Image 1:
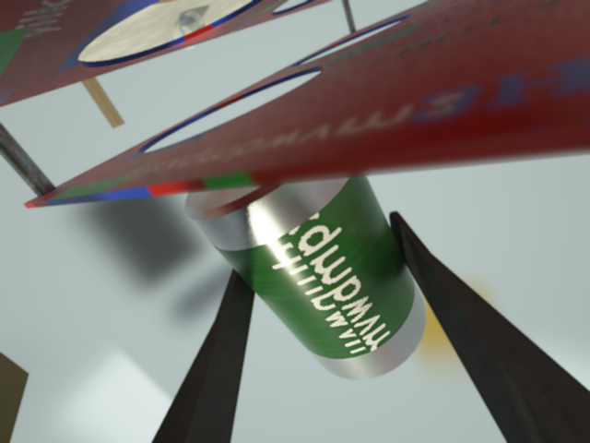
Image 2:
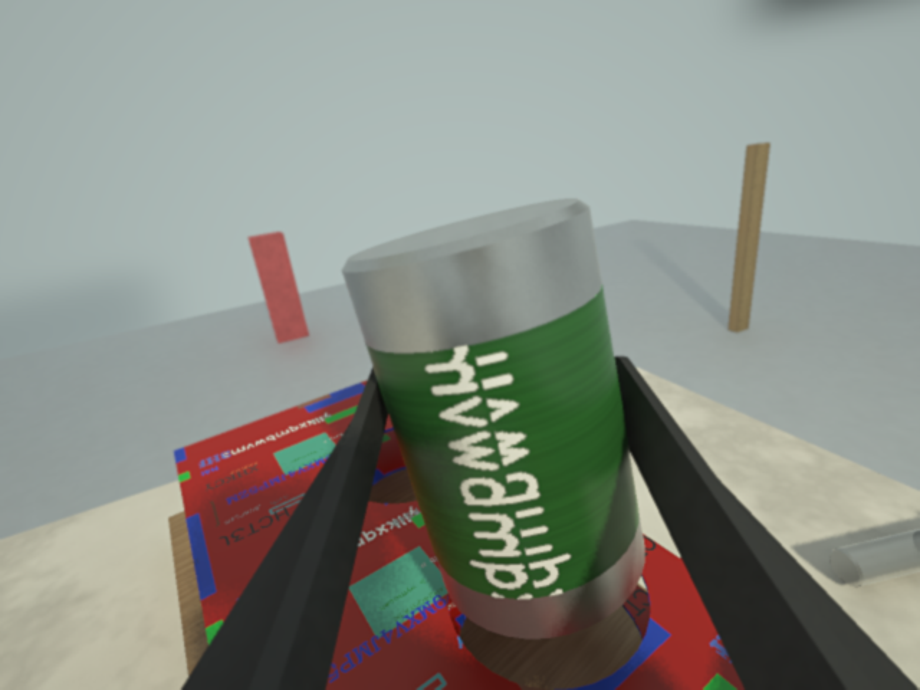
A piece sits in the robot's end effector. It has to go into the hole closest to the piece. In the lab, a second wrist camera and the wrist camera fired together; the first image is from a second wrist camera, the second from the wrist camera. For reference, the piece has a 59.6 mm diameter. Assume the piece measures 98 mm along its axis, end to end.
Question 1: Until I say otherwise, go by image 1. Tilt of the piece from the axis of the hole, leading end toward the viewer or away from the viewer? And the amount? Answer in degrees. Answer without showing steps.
Toward, 2°
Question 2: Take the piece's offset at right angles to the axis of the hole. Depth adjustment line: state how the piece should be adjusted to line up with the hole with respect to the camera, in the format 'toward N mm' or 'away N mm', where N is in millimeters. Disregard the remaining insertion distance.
away 1 mm
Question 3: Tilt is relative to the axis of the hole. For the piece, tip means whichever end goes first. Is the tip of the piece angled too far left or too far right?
Too far left
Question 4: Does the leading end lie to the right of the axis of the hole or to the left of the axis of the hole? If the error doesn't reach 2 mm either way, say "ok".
ok
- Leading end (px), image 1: (255, 154)
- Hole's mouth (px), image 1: (233, 111)
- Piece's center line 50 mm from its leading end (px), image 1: (320, 254)
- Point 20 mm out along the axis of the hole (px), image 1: (259, 168)
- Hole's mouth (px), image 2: (544, 586)
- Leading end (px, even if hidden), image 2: (540, 553)
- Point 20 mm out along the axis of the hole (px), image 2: (541, 537)
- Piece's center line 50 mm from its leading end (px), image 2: (504, 406)
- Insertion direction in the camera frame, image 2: [0.12, 0.92, 0.38]
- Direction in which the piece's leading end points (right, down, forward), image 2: [0.24, 0.92, 0.30]
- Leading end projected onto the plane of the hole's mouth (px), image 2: (543, 589)
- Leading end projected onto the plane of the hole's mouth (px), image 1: (234, 111)
